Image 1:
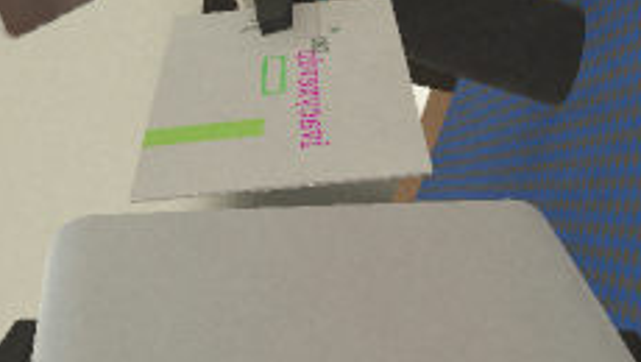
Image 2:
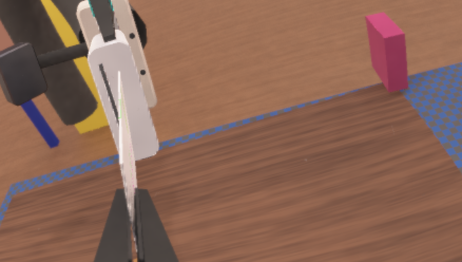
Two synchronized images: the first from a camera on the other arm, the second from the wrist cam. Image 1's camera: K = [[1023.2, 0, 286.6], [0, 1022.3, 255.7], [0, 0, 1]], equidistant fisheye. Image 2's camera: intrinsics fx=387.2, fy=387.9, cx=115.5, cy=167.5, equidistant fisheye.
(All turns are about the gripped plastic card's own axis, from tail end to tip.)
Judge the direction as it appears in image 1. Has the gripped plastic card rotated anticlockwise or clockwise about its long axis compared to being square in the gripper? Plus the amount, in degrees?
clockwise, 10.5 degrees
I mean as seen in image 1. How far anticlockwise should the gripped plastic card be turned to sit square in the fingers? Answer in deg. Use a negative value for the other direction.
10.5
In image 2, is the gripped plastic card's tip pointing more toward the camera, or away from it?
away
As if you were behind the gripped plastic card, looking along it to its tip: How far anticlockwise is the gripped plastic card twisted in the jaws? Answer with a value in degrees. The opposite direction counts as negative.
10.5
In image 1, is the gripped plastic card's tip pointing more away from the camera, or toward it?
toward
